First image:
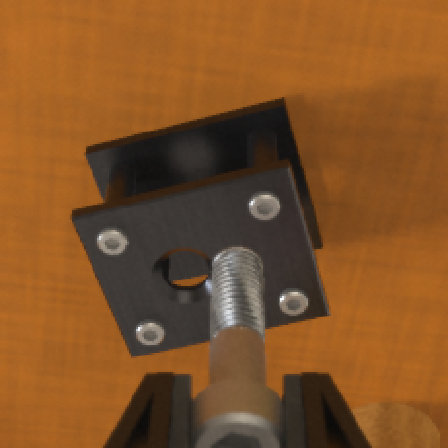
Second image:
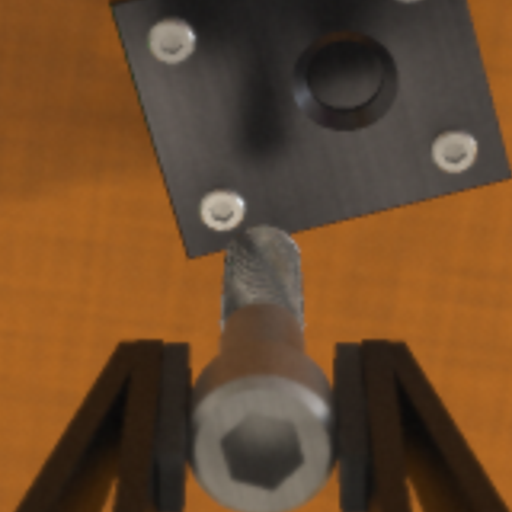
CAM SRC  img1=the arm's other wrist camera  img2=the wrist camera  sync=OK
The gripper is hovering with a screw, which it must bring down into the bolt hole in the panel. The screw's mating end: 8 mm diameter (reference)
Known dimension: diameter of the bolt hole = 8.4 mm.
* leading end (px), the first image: (237, 266)
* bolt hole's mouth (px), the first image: (185, 276)
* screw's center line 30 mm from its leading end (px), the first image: (237, 407)
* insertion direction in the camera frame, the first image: [0.00, -0.63, 0.78]
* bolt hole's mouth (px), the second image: (345, 81)
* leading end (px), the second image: (262, 260)
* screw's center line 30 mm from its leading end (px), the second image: (262, 405)
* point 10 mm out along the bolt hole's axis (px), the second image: (349, 117)
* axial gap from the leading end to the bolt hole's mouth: 16 mm
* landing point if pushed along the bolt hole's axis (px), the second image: (262, 193)
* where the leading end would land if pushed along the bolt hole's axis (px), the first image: (237, 211)
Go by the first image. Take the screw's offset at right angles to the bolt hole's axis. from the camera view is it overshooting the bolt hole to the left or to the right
to the right
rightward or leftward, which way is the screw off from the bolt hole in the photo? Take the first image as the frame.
rightward
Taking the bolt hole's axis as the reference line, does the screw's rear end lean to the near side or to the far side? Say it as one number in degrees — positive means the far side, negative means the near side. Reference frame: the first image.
4
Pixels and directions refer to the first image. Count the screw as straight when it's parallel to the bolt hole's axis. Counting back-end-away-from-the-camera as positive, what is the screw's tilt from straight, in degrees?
4 degrees
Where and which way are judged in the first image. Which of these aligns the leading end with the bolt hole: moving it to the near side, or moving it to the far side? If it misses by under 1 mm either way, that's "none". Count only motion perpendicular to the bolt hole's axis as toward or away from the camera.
far side
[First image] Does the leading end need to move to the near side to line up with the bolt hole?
no
